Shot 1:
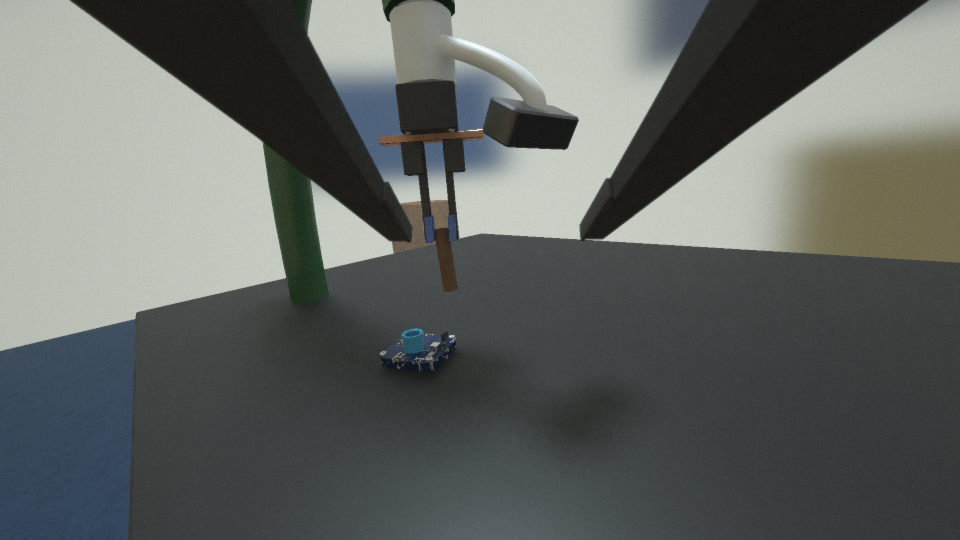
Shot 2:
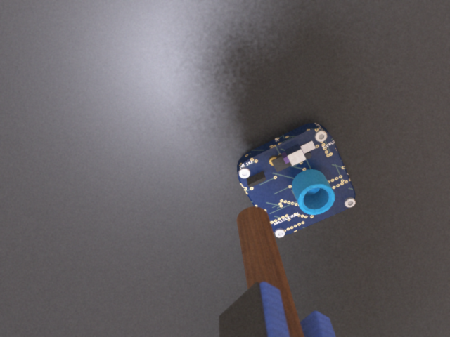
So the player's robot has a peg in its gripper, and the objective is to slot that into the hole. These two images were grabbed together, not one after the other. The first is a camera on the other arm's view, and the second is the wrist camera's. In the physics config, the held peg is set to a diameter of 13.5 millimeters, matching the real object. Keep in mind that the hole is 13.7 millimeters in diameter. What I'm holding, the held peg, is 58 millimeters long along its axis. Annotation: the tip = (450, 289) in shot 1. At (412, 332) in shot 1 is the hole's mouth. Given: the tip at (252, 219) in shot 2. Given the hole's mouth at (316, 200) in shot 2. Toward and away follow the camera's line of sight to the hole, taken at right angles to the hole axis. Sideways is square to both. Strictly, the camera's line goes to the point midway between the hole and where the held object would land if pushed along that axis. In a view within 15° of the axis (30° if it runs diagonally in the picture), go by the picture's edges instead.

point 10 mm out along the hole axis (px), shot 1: (410, 322)
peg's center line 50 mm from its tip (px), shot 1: (442, 237)
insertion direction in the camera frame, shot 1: [0.09, 0.97, 0.24]
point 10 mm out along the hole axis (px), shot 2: (322, 211)
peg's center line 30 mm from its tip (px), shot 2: (265, 274)
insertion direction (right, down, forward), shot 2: [-0.04, -0.48, 0.88]
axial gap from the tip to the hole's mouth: 34.7 mm
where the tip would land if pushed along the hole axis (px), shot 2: (244, 177)
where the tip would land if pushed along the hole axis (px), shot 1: (454, 323)
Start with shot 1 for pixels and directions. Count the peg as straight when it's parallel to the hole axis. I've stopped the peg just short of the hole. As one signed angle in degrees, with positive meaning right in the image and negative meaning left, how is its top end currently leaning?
-2.2°
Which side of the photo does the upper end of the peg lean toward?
The left.
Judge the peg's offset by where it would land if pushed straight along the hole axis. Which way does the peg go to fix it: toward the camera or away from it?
Toward the camera, 6.6 mm.
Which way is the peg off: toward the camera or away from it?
Away from the camera, 6.6 mm.
